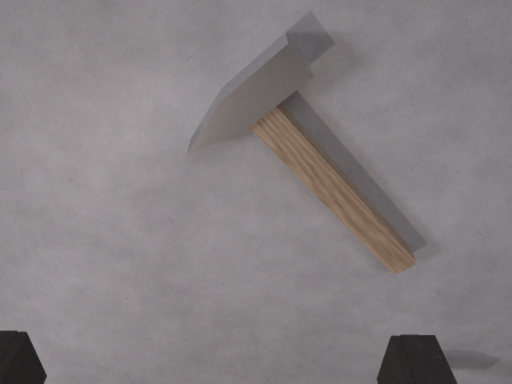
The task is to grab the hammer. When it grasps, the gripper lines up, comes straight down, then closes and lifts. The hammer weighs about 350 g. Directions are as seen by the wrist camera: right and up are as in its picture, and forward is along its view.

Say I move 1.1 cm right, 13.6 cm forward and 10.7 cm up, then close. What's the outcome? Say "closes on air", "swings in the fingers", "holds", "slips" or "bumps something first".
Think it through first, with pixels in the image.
Open fingertips: (172, 89) and (332, 92)
Their height above the table: 1.1 cm
Way in: clear.
The fingers overlap it by 1.2 cm from their tips.
Width at the pads: 4.9 cm
Once gripped, the pads press on it about 30° from head-on.
Weight: about 350 g
Center of mass: (263, 106), 1.0 cm horizontally from the middle of where it's gripped
The pads can hold that.
Answer: holds
